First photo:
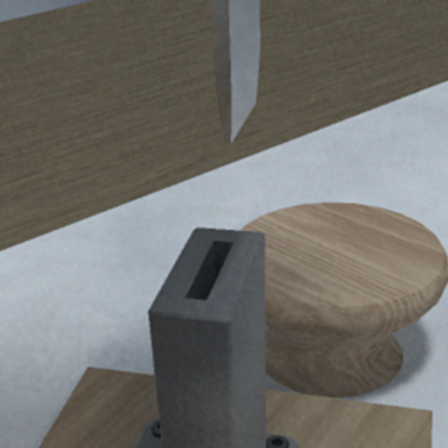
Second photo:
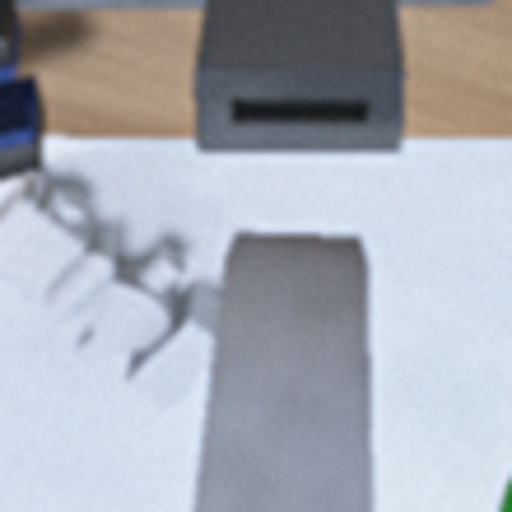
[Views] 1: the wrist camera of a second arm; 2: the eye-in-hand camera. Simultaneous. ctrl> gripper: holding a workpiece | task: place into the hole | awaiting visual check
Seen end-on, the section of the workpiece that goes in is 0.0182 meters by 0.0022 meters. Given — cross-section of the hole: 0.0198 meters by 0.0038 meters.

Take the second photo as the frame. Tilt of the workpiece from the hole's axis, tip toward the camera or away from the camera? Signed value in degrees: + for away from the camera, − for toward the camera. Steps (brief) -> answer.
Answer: Tip at (297, 236)
50 mm back along its center line: (285, 469)
If it were straight, that would be at (293, 470)
The difference has a component of 0.5 px toward the camera
At about 7.68 px/mm, that's 0.5 / 7.68 = 0.1 mm
Its back end leans asin(0.1 / 50) = 0° that way
So: 0

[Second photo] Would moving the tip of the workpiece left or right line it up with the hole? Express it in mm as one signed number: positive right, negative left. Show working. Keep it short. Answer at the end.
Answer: Tip at (297, 236), hole at (298, 111)
Gap along the axis ≈ 26.2 mm
Pushed straight in, it lands at (299, 147)
Its miss has a component of 0.8 px right
Scale that way ≈ 7.02 px/mm
Offset = 0.8 / 7.02 = 0.1 mm
So: -0.1

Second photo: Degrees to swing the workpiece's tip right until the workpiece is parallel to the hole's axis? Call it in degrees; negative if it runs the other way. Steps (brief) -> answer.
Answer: Tip at (297, 236)
50 mm back along its center line: (285, 469)
If it were straight, that would be at (293, 470)
The difference has a component of 8.1 px left
At about 9.6 px/mm, that's 8.1 / 9.6 = 0.8 mm
Its back end leans asin(0.8 / 50) = 1° that way, so its tip points right
So: -1

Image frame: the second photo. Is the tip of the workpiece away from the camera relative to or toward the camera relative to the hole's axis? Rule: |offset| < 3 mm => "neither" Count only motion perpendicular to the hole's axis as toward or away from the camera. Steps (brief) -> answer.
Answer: The second photo: tip at (297, 236), hole at (298, 111)
The first photo: tip at (240, 121), hole at (210, 268)
Let g be the gap along the axis, d the offset away from the second photo's camera, and s the offset to the right in the second photo
s ≈ 0.1 mm
In the second photo it looks 16.4 mm out along the axis: 0.42 g + 0.91 d = 16.4
In the first photo it looks 21.9 mm out along the axis: 0.86 g - 0.14 d + 0.49 s = 21.9
Solving: g = 26.4 mm, d = 5.9 mm
So: away
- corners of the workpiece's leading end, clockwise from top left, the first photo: (249, 102), (255, 102), (231, 143), (223, 142)
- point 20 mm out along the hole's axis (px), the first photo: (205, 159)
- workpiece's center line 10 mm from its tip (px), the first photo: (239, 54)
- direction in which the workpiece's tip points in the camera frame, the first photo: [0.07, 0.80, 0.59]
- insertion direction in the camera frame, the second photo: [0.10, -0.49, 0.87]
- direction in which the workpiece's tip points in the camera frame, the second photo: [0.12, -0.49, 0.87]
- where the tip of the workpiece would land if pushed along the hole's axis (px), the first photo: (243, 271)
